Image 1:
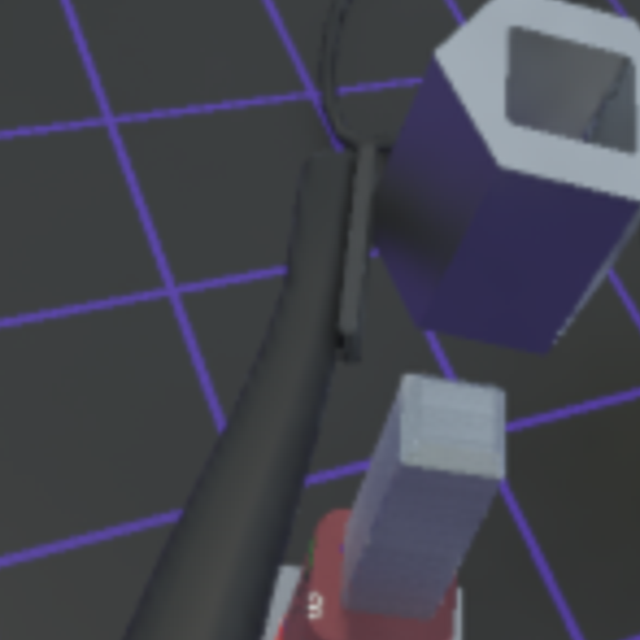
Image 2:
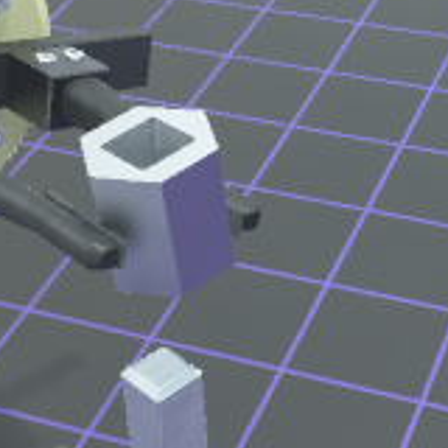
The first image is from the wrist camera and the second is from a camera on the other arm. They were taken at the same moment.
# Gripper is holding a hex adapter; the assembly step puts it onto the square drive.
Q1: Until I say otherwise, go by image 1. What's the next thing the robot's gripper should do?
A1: Tilt the hex adapter's rear end 4° left, pivoting on its lower end. Shift the hex adapter 0.44 cm right. Then slide it straight on.
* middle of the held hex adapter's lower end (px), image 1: (484, 250)
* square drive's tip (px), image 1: (457, 415)
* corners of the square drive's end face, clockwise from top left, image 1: (416, 371), (500, 385), (500, 460), (412, 447)
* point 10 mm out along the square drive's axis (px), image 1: (479, 365)
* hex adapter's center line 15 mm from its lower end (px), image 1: (532, 163)
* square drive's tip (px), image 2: (160, 366)
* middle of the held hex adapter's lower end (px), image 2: (170, 257)
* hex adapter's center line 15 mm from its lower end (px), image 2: (158, 194)
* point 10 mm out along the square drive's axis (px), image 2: (156, 330)
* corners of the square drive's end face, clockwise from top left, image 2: (125, 366), (163, 343), (195, 366), (157, 390)
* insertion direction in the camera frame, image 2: [0.03, 0.72, 0.69]
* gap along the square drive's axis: 2.75 cm
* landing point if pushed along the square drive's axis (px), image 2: (180, 361)
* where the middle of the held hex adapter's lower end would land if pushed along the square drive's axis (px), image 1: (424, 397)
